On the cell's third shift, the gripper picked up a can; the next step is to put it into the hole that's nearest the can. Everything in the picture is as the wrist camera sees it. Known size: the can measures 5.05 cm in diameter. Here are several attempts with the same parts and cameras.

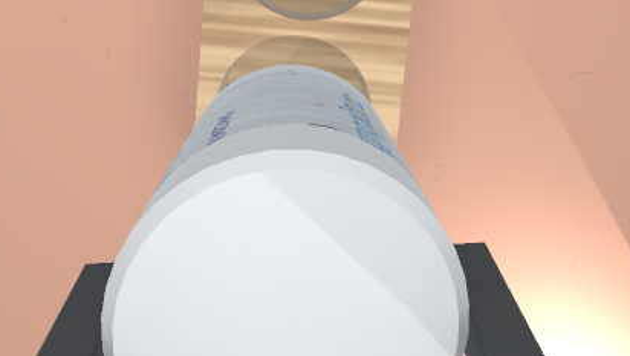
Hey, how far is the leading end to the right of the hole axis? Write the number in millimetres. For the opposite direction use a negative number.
-0.7

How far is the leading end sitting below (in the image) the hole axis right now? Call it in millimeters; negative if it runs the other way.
0.0

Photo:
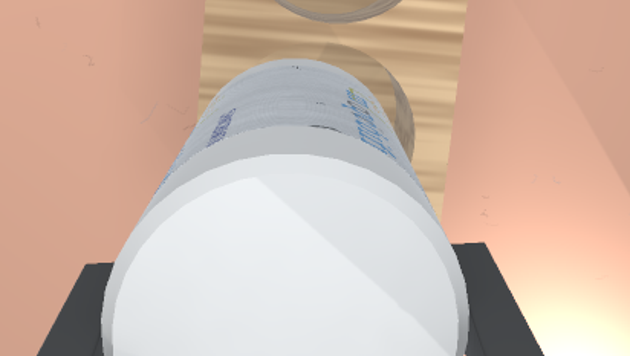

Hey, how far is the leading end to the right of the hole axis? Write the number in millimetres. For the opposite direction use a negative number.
-6.3

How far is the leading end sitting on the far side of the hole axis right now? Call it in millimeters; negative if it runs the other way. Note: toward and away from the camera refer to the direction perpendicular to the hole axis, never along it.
0.9

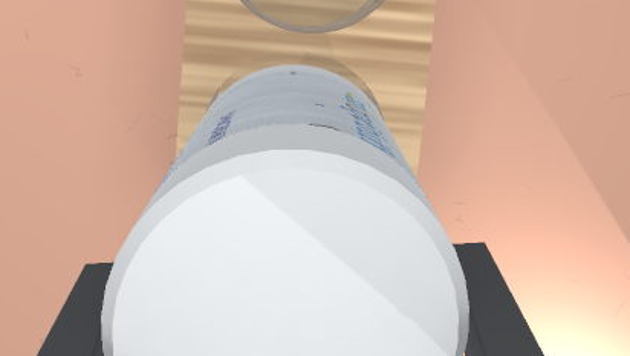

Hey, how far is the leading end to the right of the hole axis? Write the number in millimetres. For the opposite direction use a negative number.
-0.3

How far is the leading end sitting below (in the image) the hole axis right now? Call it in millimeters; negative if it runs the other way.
-0.1

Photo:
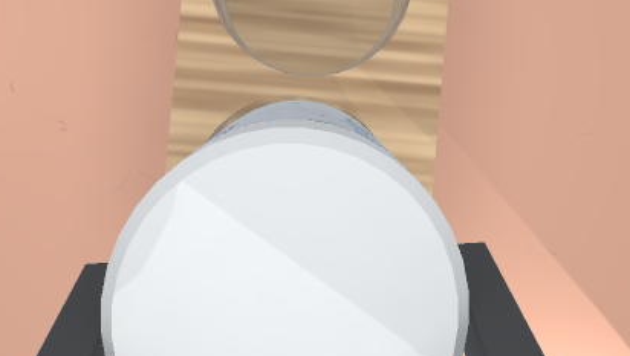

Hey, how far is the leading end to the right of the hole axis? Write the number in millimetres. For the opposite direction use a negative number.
1.1

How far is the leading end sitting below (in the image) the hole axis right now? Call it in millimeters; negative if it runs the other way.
0.0

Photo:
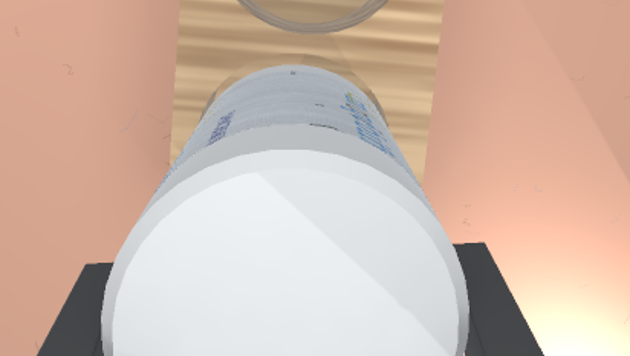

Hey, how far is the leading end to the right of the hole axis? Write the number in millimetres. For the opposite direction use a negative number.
0.0

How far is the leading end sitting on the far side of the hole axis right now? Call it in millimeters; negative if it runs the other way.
0.0

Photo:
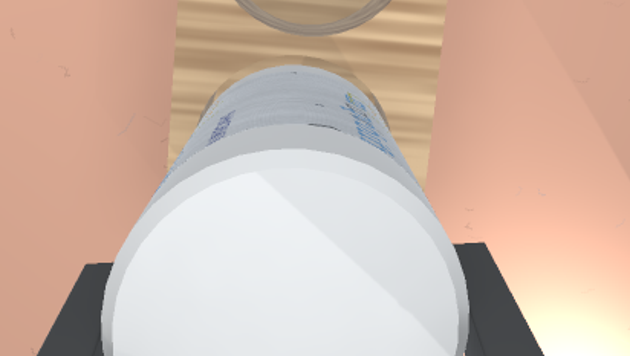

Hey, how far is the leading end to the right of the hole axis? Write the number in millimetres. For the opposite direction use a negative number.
-0.1

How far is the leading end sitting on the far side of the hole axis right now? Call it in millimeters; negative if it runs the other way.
0.0

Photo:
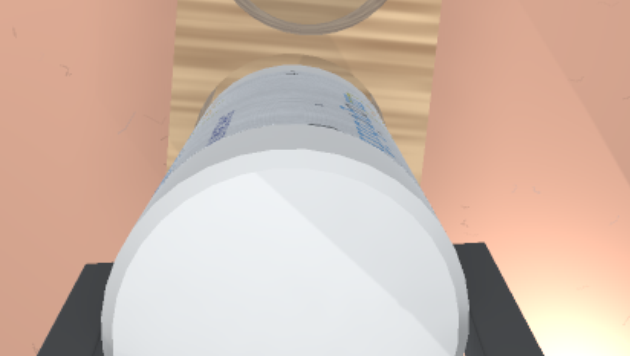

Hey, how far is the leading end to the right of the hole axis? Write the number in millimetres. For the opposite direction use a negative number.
0.3

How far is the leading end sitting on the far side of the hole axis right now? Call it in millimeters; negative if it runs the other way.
-0.1

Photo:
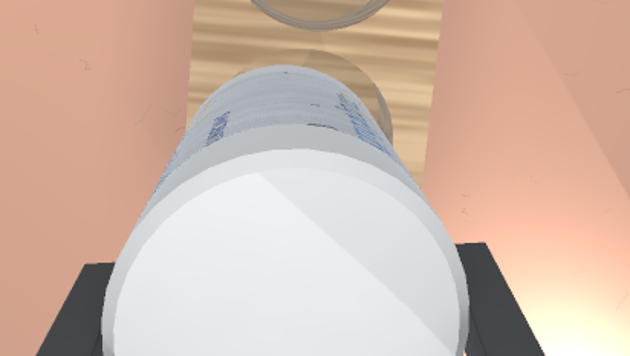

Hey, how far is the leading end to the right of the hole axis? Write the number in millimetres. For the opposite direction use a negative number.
-4.7

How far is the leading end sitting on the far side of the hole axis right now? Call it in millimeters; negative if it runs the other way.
0.2
